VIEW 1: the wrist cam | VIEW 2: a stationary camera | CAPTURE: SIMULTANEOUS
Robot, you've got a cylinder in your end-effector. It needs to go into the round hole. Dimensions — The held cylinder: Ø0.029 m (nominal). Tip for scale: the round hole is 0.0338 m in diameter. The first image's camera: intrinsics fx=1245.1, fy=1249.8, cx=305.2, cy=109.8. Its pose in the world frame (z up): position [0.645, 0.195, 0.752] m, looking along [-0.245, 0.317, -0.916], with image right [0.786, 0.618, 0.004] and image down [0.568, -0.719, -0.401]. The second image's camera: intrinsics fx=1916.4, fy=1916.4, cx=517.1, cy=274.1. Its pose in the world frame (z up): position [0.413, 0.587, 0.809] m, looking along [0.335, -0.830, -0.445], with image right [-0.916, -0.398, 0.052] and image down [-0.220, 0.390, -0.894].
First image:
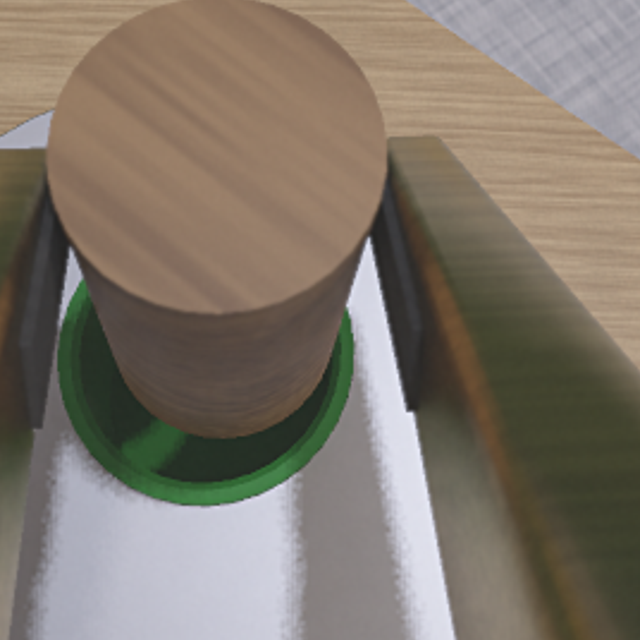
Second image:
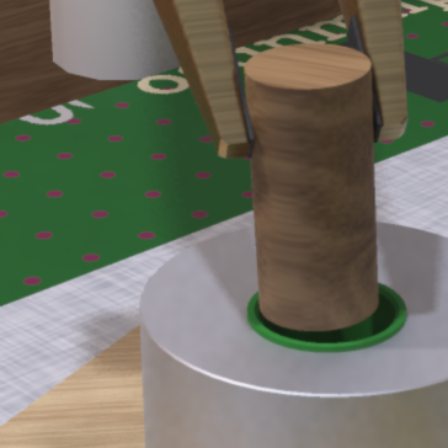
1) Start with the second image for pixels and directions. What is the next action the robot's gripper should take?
Tilt the cylinder's rear end 3 degrees right, pivoting on its tip. Shift the cylinder 1.9 mm right and 2.9 mm away from the camera. Then guide it straight in.
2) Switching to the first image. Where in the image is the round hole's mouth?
[206, 349]
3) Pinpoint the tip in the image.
[223, 324]
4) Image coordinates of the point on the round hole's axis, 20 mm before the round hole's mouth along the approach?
[194, 311]
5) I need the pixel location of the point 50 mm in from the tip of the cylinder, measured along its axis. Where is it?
[219, 193]
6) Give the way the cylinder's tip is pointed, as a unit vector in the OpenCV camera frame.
[-0.05, 0.40, 0.91]
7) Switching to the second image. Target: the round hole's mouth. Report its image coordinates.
[327, 308]
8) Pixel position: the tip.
[319, 302]
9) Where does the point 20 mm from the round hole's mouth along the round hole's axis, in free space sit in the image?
[327, 235]
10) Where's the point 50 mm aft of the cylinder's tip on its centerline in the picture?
[310, 112]
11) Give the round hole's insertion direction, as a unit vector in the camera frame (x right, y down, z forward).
[-0.05, 0.89, 0.44]
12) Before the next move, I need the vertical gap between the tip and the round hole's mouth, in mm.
3.2 mm
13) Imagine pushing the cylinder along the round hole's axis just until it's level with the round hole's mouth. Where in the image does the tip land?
[319, 314]
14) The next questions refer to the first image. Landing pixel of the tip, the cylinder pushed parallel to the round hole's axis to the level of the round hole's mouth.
[224, 330]
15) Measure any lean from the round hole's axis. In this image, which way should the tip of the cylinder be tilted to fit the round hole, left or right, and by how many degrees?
Right, 3 degrees
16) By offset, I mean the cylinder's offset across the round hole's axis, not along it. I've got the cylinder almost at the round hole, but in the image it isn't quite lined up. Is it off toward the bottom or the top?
top
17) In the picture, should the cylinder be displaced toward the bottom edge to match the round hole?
Yes
